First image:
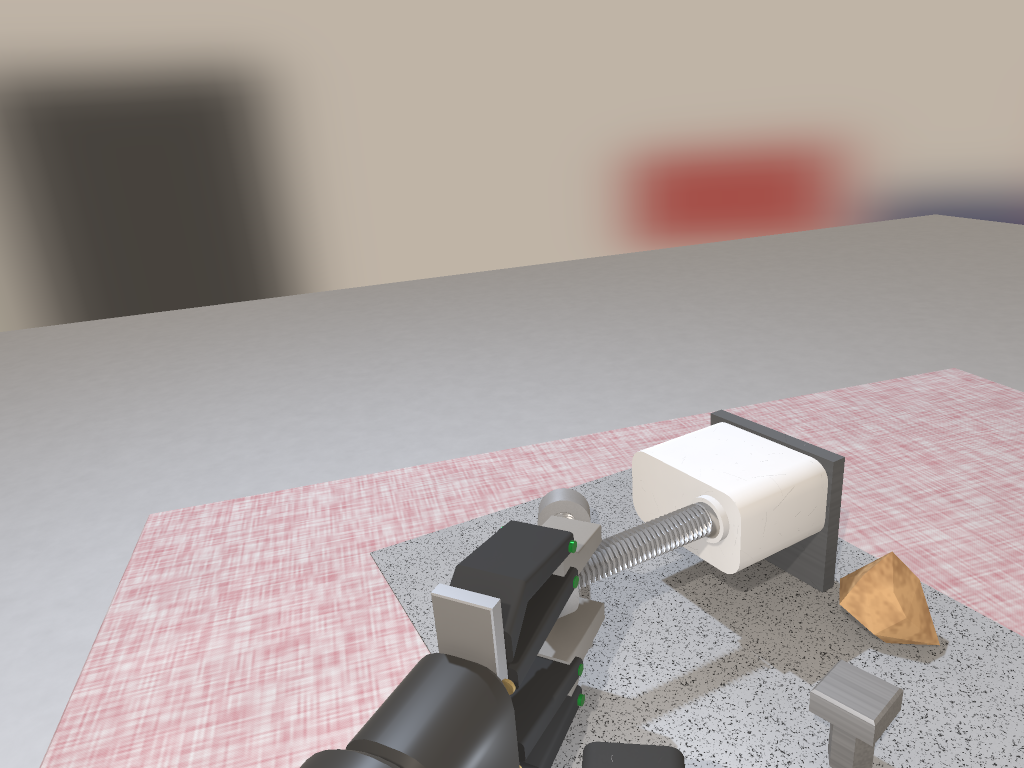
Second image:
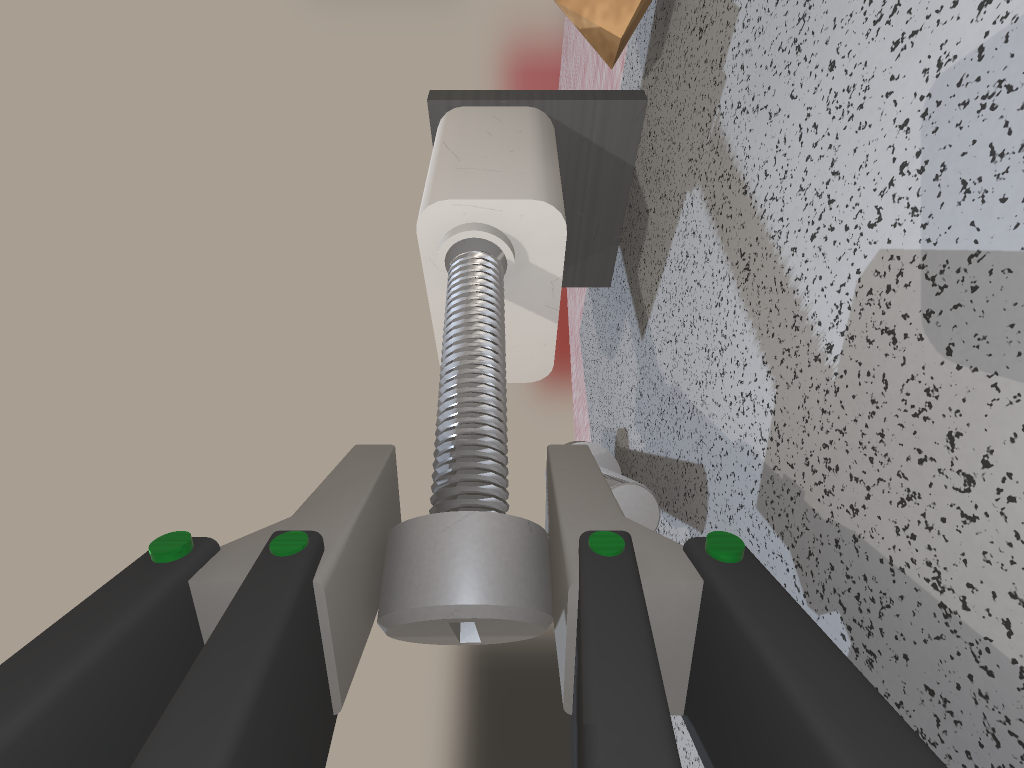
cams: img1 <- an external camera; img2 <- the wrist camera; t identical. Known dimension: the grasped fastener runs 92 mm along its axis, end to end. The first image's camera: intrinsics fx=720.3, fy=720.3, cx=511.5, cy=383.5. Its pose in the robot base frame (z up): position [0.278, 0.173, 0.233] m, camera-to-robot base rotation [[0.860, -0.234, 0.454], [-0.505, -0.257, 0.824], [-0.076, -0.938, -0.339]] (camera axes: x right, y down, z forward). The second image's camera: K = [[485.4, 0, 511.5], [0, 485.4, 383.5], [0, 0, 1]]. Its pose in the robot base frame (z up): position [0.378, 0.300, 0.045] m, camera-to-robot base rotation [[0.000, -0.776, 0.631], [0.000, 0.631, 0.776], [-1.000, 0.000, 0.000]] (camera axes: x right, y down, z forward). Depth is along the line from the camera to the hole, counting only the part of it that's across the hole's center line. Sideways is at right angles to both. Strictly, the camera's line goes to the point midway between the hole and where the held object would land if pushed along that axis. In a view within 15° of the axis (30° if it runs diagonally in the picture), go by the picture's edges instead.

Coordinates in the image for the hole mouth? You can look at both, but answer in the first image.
[705, 520]
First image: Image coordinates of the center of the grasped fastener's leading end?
[701, 518]
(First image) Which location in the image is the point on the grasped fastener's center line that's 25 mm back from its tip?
[658, 536]
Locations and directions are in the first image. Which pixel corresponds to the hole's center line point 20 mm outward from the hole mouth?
[672, 534]
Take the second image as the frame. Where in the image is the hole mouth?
[476, 264]
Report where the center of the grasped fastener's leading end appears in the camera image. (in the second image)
[476, 271]
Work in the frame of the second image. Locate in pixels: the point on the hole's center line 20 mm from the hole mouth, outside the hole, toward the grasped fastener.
[472, 313]
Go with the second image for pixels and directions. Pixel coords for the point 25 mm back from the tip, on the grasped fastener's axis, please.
[474, 337]
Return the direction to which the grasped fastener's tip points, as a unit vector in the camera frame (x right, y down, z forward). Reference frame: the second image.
[-0.03, -0.81, 0.58]
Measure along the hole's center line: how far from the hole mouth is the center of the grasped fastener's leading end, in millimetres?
0.6 mm
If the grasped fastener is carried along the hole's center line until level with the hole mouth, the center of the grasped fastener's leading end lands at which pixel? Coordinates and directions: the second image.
[476, 269]
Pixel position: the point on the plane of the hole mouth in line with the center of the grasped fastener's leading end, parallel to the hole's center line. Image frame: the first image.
[702, 518]
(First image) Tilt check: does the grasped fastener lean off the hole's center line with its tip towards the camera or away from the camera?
towards
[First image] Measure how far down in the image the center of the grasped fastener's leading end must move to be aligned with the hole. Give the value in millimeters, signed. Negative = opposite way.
1.2
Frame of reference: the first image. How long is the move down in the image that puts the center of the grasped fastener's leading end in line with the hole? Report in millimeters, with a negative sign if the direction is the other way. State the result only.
1.2
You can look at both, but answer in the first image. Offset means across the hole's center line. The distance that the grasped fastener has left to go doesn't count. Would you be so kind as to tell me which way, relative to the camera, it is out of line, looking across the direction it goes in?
Away from the camera
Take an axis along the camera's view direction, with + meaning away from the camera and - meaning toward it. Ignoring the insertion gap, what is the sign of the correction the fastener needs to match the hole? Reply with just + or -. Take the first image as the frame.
-
